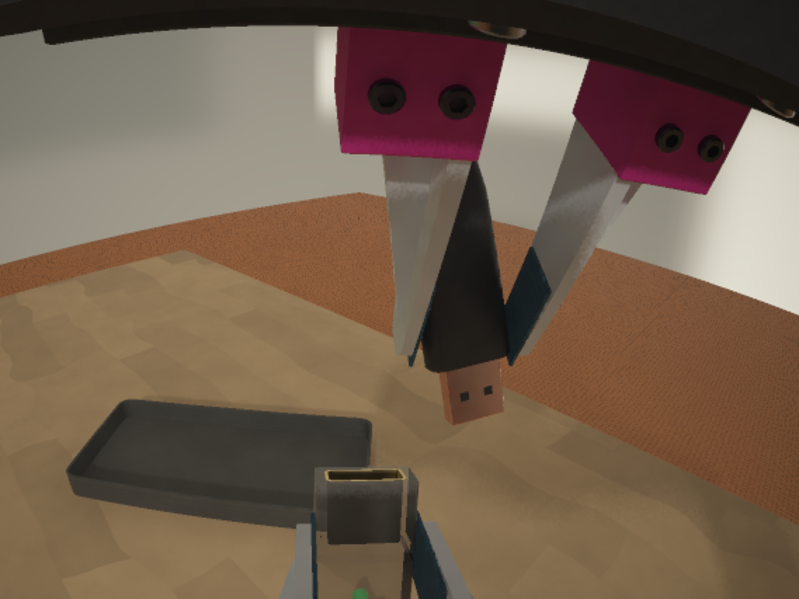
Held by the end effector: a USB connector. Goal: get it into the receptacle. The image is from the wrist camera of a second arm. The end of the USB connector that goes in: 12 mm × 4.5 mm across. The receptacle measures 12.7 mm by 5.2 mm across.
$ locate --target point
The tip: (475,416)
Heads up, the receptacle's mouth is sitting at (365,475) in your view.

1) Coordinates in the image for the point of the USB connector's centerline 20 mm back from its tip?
(463,323)
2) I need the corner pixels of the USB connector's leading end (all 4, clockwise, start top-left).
(444,419), (495,405), (505,412), (452,426)
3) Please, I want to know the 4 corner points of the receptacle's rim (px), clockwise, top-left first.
(327,471), (398,469), (404,479), (329,480)
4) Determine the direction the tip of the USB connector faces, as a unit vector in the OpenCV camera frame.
[0.20, 0.96, 0.21]
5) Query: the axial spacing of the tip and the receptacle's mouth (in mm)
6.6
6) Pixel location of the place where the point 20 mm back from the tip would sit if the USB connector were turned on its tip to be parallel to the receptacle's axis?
(478,319)
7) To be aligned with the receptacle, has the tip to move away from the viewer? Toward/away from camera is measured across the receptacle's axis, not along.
No
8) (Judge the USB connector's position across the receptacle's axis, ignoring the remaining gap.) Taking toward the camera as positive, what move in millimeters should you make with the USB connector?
22.5 mm
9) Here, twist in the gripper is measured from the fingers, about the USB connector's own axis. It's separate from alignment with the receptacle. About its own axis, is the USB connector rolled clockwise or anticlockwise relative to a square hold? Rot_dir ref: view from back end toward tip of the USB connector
Anticlockwise
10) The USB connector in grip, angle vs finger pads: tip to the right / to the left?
Right
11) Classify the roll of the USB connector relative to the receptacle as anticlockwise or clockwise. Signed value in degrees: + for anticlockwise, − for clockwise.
4.1
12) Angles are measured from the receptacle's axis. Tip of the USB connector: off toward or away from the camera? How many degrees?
Away, 10.4°
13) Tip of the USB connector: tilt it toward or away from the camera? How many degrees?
Toward, 10.4°
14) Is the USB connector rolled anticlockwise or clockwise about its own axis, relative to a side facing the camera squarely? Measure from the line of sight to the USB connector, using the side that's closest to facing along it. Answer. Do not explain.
Anticlockwise
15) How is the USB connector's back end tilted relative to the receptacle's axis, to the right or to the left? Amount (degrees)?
9.7 deg left
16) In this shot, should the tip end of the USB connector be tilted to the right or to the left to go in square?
It should be tilted to the left.
